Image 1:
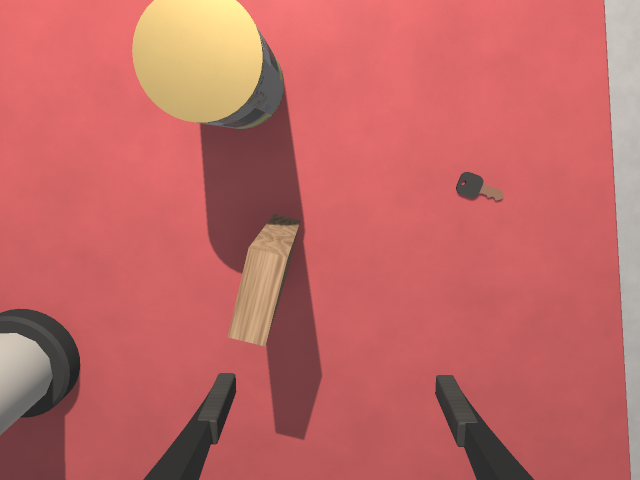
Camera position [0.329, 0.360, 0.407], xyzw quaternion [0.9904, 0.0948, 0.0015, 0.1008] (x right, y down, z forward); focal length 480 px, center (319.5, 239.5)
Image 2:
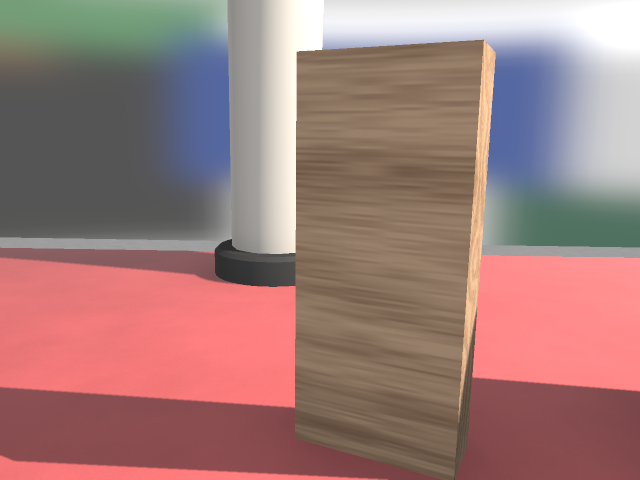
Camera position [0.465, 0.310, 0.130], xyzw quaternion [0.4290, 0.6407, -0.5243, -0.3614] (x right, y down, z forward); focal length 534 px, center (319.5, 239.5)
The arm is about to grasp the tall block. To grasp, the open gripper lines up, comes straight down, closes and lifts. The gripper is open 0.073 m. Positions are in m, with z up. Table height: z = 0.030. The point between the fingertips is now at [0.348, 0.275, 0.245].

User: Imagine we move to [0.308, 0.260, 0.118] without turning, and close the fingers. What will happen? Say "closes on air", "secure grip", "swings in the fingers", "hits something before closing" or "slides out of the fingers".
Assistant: secure grip
